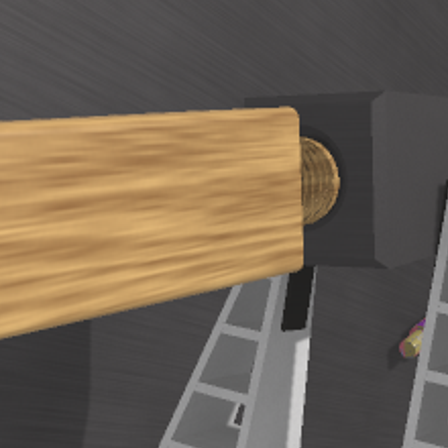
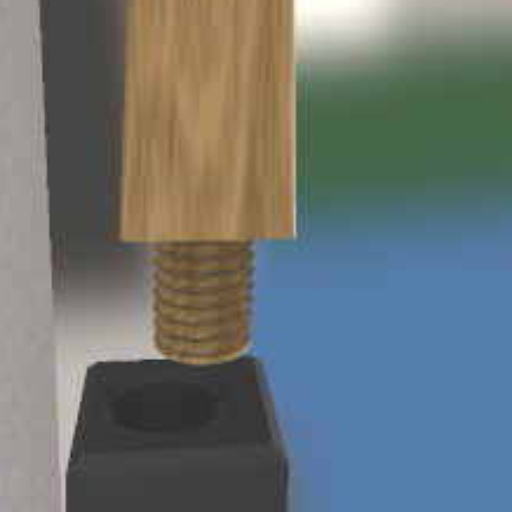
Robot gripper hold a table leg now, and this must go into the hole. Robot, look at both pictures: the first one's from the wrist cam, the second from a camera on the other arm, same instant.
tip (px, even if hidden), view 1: (302, 180)
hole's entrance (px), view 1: (300, 178)
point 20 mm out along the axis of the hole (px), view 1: (239, 183)
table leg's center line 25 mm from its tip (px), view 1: (219, 191)
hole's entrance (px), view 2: (165, 398)
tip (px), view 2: (202, 343)
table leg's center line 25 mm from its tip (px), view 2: (205, 192)
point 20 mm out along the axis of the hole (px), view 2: (166, 279)
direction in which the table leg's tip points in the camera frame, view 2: [-0.03, 0.98, 0.17]
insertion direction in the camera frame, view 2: [-0.02, 0.99, 0.15]
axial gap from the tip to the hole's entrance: 9.1 mm
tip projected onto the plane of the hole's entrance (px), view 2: (202, 396)
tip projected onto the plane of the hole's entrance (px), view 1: (326, 178)
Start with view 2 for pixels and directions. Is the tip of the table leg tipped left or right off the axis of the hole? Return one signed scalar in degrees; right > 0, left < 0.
0
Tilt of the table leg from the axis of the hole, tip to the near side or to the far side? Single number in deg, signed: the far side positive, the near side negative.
+1
